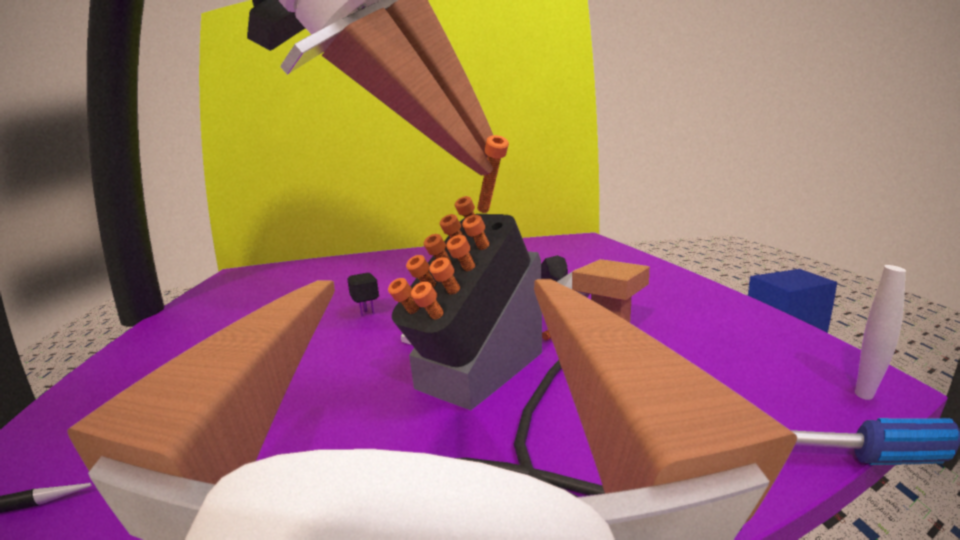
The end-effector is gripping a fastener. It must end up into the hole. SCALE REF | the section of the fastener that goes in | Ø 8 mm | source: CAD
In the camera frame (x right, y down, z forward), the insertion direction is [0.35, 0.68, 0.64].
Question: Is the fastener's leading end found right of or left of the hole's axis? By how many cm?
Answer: left, 0.4 cm
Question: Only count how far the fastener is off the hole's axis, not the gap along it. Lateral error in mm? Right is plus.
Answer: -4 mm
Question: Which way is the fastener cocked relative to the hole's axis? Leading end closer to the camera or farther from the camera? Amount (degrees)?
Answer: farther, 18°
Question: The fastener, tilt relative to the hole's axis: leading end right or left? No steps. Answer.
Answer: left
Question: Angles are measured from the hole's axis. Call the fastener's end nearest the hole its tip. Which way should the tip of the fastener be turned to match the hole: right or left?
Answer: Right
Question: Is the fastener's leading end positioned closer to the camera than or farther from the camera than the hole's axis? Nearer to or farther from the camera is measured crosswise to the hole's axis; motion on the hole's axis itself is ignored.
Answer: closer
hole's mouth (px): (496, 226)
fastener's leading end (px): (483, 209)
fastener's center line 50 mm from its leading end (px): (497, 145)
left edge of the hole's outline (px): (491, 228)
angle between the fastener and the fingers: 48°
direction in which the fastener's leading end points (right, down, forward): [-0.16, 0.59, 0.79]
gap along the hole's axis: 2.0 cm
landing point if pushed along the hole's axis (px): (494, 233)
